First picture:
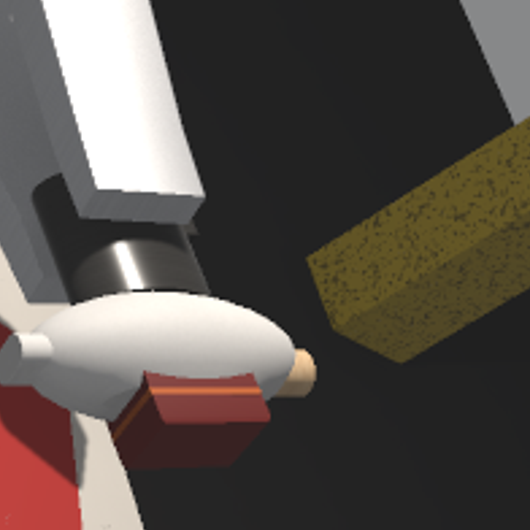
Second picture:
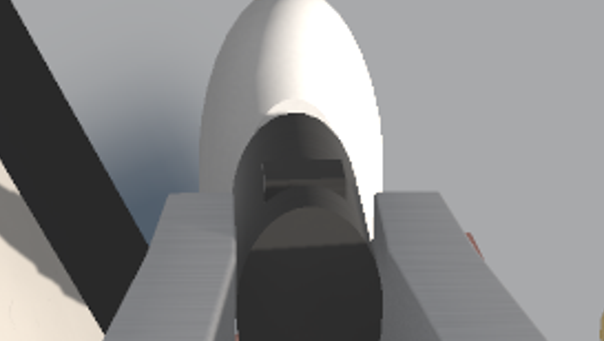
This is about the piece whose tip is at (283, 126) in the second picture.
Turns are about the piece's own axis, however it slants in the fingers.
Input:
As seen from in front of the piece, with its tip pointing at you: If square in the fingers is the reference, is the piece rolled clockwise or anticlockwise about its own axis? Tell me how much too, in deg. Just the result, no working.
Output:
Clockwise, 2°
